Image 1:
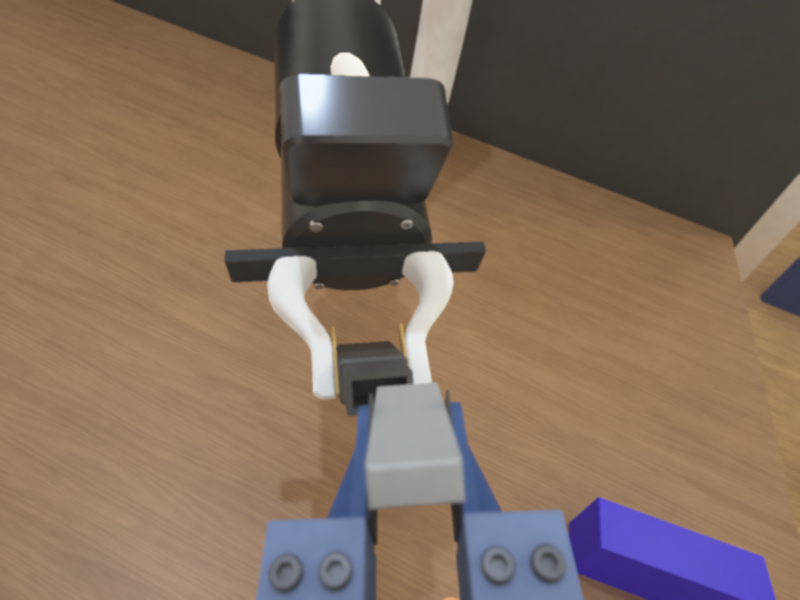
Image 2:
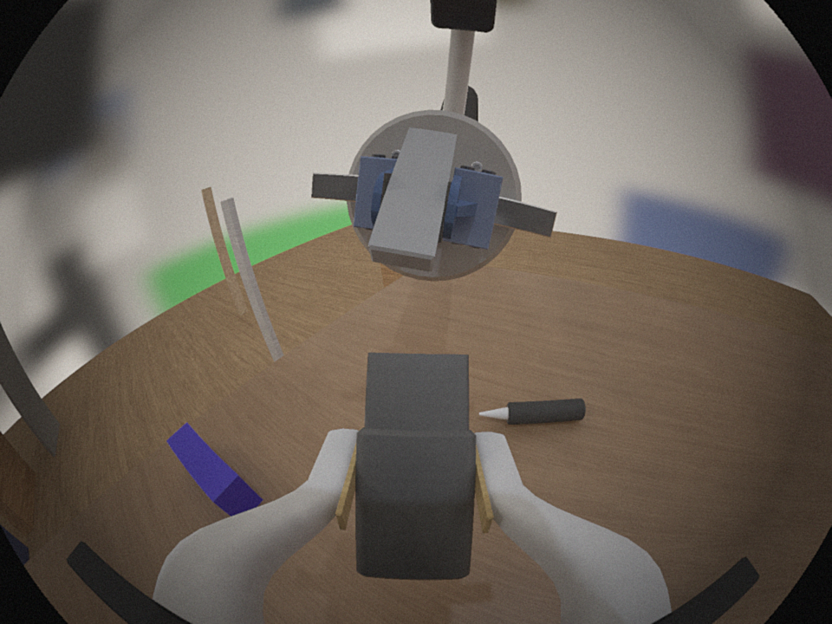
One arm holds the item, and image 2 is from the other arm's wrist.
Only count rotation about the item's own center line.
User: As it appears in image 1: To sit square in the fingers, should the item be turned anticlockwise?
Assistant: no
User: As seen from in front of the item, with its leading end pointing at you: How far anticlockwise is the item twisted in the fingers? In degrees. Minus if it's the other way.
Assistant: -2
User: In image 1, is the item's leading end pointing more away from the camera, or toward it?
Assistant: away
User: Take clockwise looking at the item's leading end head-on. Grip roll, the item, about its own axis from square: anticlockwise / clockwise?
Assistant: clockwise
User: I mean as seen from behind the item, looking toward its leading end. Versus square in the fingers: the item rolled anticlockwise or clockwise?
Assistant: anticlockwise
